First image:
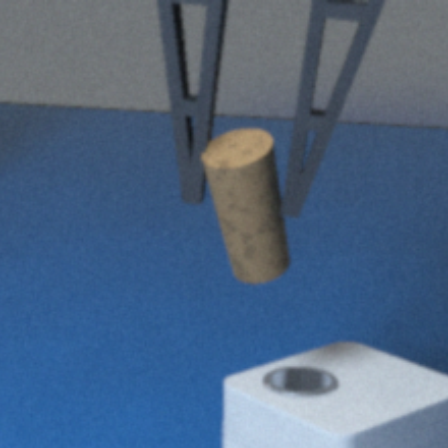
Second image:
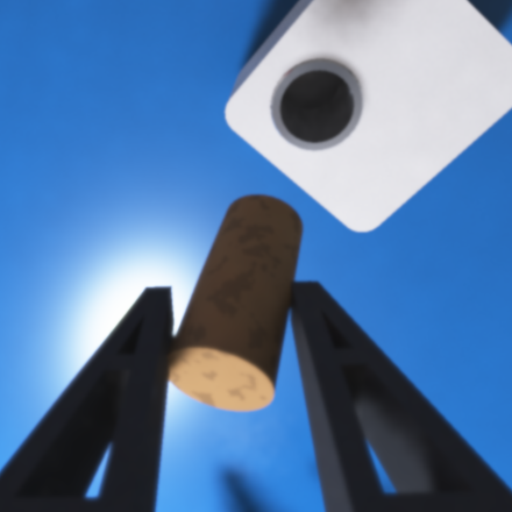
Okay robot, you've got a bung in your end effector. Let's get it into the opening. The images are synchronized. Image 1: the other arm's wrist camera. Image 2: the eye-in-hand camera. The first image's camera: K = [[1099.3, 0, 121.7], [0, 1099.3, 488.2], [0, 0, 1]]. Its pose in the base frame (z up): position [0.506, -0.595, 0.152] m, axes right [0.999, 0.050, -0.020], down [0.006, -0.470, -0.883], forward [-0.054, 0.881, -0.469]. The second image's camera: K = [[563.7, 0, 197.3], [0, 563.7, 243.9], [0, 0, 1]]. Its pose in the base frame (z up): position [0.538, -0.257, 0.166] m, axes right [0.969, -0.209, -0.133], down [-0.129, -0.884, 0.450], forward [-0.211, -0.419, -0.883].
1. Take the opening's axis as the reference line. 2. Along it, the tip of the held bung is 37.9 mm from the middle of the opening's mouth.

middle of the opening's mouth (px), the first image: (300, 379)
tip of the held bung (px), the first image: (261, 265)
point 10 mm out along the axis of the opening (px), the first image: (302, 347)
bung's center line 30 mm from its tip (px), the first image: (241, 168)
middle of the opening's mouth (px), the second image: (316, 107)
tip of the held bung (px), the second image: (263, 224)
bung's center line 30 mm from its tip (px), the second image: (226, 350)
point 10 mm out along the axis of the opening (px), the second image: (319, 118)
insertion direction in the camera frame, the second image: [0.13, -0.45, 0.88]
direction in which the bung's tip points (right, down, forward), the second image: [0.28, -0.71, 0.64]
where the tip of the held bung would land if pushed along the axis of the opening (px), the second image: (268, 162)
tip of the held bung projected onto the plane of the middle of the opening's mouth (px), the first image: (256, 395)
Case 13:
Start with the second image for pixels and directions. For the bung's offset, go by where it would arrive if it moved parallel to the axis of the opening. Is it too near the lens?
No
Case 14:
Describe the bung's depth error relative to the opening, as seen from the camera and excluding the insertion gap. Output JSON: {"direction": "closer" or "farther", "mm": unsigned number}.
{"direction": "farther", "mm": 12.9}
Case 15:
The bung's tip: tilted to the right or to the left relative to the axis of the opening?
right
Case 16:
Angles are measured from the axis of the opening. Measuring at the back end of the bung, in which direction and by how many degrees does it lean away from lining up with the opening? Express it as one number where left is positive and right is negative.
+11.4°
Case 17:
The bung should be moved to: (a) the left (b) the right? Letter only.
b
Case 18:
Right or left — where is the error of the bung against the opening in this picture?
Left
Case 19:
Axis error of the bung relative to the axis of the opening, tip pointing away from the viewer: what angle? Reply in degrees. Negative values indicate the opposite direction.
-19.0
